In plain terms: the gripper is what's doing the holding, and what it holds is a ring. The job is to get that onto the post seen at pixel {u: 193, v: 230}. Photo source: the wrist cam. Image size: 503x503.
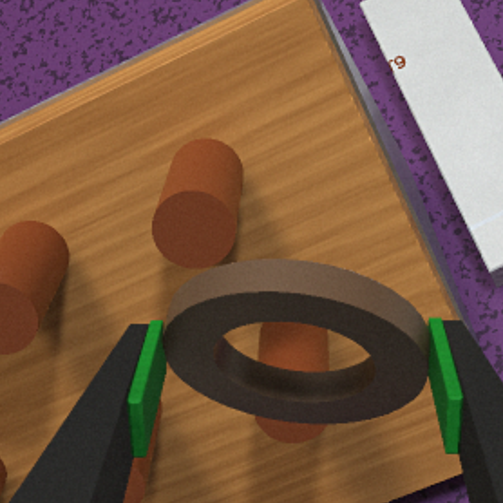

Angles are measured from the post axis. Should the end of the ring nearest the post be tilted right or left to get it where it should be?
left
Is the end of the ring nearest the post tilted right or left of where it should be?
right
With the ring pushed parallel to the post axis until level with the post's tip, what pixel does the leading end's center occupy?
(298, 230)
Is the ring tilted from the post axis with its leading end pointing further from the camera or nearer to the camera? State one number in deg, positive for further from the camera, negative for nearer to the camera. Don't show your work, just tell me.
-34
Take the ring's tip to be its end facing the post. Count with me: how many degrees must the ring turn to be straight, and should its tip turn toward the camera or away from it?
34 degrees, away from the camera.
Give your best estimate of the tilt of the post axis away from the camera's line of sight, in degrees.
22
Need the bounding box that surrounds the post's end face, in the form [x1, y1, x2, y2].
[151, 190, 235, 268]
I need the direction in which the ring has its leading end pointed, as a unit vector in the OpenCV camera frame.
[0.12, -0.85, 0.51]
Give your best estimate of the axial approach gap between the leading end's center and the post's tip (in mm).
52
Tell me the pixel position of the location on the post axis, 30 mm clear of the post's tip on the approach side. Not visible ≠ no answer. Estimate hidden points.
(181, 283)
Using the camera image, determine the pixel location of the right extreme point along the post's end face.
(235, 235)
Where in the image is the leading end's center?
(298, 332)
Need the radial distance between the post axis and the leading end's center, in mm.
24
